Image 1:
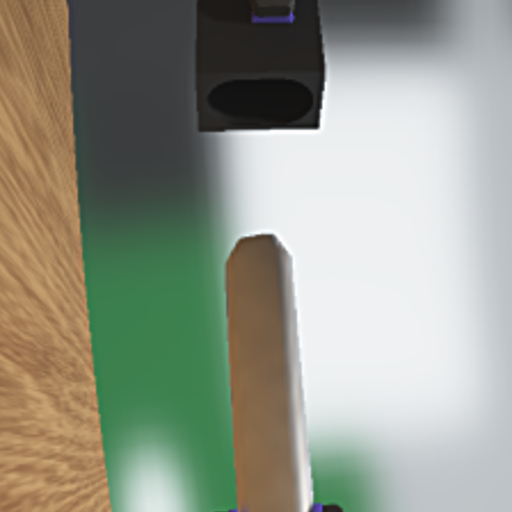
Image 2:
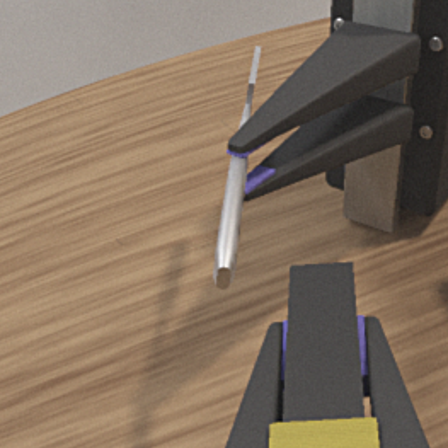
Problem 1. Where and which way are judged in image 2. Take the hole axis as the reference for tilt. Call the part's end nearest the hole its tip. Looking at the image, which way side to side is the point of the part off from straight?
Right
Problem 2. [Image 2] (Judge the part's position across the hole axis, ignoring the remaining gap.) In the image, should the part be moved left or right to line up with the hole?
Right
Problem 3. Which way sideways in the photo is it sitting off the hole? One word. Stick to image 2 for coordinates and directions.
left
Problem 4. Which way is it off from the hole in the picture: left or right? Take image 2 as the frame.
Left
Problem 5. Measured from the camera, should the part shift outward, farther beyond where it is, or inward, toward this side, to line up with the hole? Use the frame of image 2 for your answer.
Inward
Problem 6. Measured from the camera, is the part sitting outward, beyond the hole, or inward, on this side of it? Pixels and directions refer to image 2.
Outward
